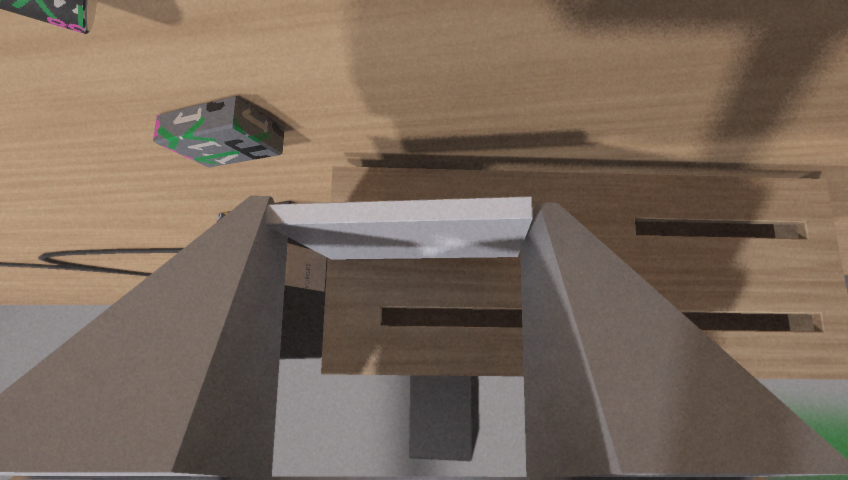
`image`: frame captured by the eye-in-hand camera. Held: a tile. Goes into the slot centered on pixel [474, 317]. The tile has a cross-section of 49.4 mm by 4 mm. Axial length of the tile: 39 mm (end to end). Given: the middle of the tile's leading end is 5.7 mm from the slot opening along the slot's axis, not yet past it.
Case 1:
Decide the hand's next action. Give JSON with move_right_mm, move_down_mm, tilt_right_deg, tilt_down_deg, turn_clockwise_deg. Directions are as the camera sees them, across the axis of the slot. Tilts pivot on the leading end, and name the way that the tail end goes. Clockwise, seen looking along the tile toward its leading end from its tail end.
{"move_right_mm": 14.5, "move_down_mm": 17.1, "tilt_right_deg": 10, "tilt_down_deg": -1, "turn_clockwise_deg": 0}
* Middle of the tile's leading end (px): (422, 250)
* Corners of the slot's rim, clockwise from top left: (381, 306), (566, 309), (567, 328), (381, 325)
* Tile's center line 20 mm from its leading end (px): (409, 233)
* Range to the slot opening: 12.5 cm
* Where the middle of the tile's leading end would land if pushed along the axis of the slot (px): (421, 255)
